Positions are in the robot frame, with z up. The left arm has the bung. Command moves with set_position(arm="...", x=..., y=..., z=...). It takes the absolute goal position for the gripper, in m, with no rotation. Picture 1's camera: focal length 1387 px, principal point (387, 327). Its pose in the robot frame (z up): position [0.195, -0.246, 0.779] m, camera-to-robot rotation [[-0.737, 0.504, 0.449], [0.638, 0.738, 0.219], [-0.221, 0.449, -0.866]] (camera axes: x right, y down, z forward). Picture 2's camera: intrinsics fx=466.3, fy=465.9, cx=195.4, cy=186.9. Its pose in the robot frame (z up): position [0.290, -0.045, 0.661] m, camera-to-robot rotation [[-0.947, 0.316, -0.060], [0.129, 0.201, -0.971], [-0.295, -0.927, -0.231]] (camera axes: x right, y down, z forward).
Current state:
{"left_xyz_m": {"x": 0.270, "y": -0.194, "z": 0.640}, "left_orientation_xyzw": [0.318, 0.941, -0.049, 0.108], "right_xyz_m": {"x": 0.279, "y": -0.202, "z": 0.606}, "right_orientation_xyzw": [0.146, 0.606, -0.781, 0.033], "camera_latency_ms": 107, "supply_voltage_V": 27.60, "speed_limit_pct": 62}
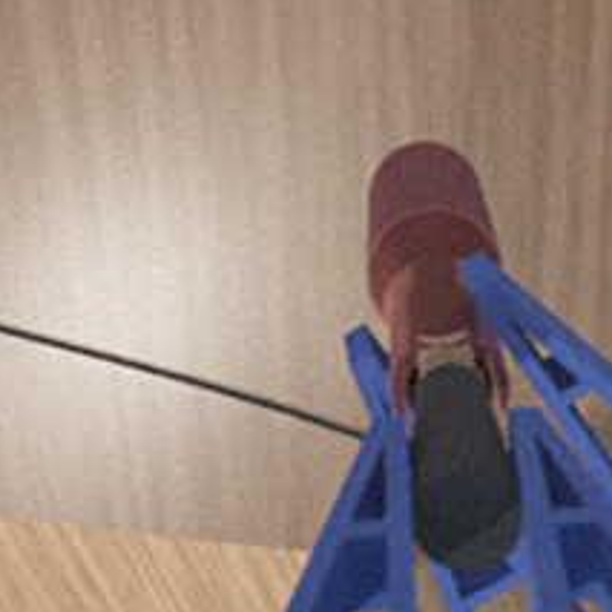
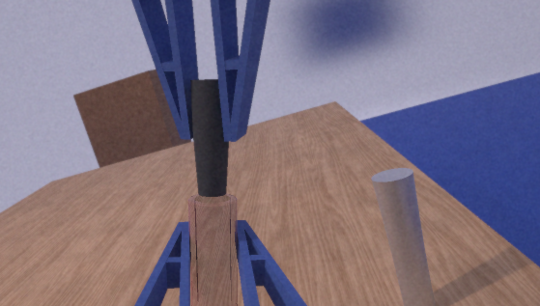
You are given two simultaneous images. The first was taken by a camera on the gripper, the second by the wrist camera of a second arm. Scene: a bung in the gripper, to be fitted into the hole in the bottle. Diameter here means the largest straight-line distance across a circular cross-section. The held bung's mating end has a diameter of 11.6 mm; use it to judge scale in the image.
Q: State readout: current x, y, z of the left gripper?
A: {"x": 0.270, "y": -0.194, "z": 0.640}
